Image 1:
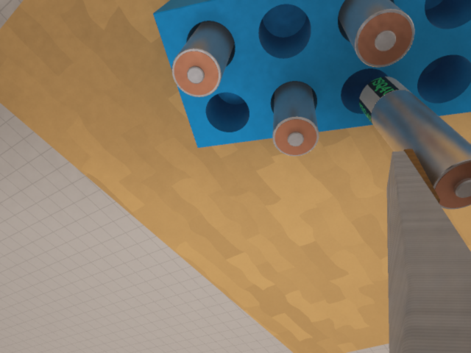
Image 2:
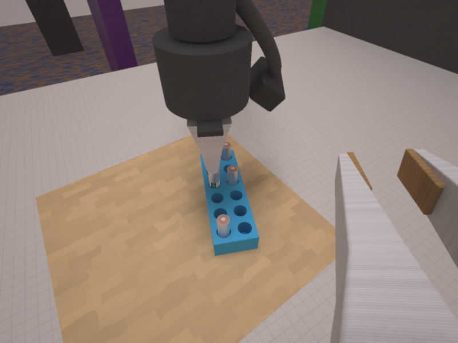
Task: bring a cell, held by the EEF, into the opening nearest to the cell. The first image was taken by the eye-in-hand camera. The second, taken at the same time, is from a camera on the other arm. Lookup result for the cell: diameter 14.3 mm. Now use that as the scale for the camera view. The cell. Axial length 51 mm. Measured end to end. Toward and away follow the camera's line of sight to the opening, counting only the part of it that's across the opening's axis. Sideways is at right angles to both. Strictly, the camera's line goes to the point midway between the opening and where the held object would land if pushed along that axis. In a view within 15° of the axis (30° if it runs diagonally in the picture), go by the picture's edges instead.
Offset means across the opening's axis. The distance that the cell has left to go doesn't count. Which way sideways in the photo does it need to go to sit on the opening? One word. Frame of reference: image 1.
left
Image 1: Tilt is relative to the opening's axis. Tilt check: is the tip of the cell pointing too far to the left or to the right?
left
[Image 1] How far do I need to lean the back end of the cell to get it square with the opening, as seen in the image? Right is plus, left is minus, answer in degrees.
-8°
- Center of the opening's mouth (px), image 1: (365, 92)
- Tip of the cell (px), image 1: (380, 96)
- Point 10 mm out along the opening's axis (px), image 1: (371, 104)
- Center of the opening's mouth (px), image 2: (214, 183)
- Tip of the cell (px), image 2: (214, 183)
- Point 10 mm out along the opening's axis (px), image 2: (214, 178)
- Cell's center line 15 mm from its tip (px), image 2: (214, 177)
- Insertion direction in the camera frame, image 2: [0.00, 0.70, 0.72]
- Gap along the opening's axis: 4.6 mm
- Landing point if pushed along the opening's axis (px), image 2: (214, 185)
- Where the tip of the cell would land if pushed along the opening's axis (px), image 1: (377, 91)
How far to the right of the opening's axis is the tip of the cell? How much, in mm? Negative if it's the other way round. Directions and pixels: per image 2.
0.0
